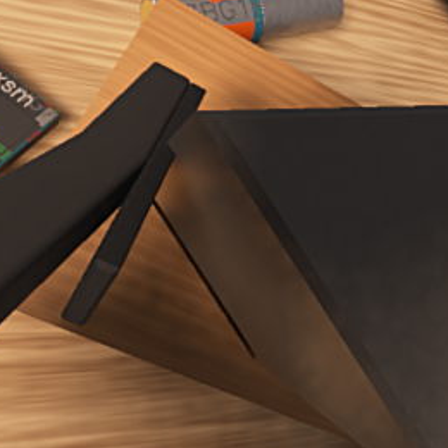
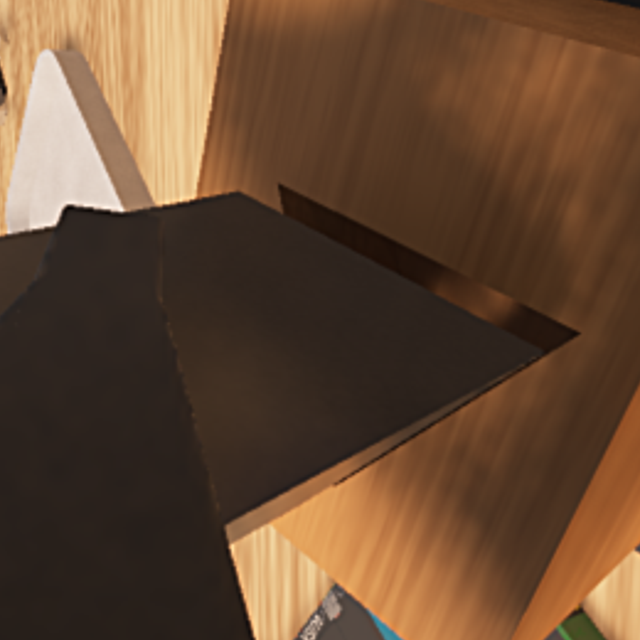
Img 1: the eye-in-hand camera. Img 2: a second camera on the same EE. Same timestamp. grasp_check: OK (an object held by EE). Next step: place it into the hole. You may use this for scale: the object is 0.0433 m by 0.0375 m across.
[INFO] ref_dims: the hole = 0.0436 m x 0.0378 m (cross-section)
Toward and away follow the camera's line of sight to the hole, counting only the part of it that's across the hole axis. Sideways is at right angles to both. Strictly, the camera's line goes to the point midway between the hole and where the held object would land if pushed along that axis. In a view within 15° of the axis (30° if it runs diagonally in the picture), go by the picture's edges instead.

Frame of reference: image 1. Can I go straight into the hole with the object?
Yes. It's lined up and straight, so guide it straight in.
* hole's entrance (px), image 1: (247, 229)
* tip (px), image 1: (255, 229)
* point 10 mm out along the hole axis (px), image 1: (259, 229)
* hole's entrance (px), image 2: (380, 336)
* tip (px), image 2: (348, 349)
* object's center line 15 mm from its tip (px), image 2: (265, 383)
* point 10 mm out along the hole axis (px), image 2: (331, 356)
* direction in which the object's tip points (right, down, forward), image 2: [0.75, -0.21, 0.63]
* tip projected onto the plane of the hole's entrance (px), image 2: (380, 336)
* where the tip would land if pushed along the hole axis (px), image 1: (247, 229)
